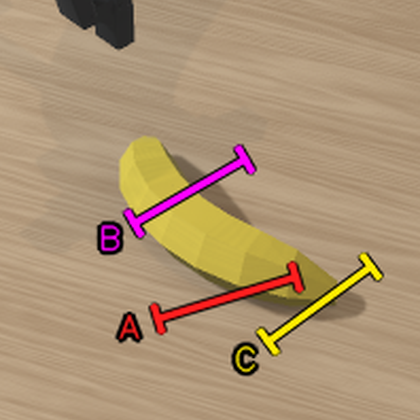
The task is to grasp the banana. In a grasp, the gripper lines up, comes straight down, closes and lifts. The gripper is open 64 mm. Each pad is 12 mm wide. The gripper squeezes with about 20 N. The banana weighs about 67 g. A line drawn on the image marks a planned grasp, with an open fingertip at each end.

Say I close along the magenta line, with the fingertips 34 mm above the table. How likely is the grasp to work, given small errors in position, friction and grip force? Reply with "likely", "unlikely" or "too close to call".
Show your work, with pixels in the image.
Open fingertips: [134, 223] and [245, 159]
Way in: clear.
Between the pads: nothing. They close 6 mm short of it.
Answer: unlikely
